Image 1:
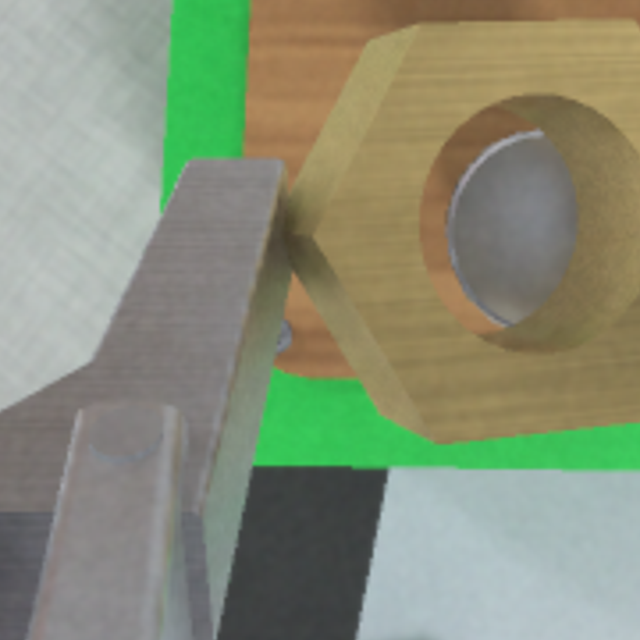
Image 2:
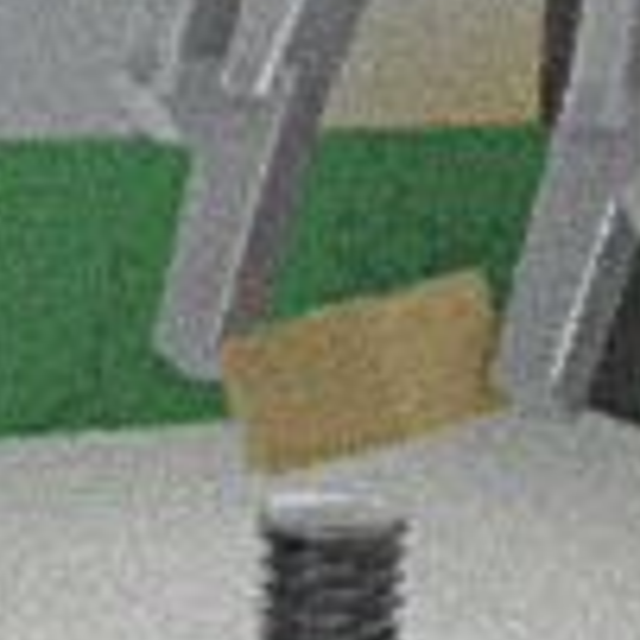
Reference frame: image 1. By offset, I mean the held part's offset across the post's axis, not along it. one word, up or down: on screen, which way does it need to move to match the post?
down
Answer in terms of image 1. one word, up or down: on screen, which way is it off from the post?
up
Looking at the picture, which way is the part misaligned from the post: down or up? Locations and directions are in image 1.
Up
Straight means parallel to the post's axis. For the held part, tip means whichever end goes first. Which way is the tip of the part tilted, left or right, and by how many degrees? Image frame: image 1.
Left, 20 degrees
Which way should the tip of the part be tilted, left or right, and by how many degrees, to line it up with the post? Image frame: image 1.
Right, 20 degrees
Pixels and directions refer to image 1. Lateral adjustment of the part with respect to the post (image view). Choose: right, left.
Right
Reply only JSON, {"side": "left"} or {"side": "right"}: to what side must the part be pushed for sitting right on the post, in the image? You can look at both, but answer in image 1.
{"side": "right"}
